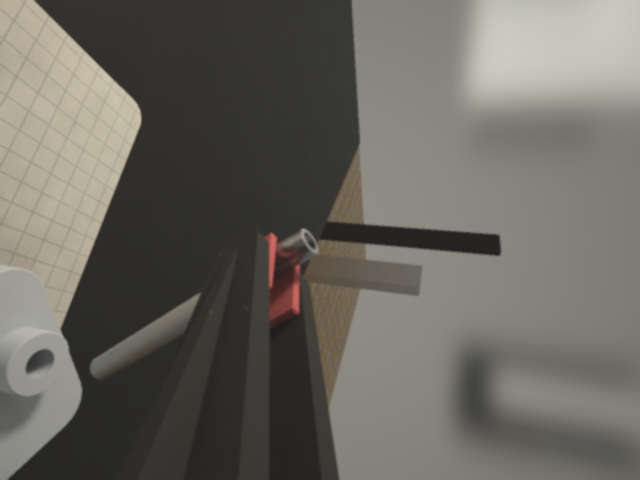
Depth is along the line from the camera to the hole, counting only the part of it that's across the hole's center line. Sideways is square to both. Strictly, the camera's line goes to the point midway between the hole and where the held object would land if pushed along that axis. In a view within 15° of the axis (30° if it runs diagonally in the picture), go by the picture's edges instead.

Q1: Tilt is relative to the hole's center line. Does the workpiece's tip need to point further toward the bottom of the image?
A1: No
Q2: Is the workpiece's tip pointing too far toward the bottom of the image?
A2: Yes
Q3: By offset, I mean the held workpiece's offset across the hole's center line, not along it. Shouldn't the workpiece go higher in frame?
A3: No
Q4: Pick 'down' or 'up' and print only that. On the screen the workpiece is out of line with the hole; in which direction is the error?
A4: up
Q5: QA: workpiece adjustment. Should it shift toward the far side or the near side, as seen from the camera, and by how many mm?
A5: Near side, 2.0 mm
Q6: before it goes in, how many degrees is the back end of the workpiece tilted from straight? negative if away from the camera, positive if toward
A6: +21.6°
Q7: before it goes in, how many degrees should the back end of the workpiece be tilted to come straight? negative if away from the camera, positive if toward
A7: -21.6°
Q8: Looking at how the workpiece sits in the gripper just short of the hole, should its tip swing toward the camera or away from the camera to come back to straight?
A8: Its tip should swing 21.6° toward the camera.
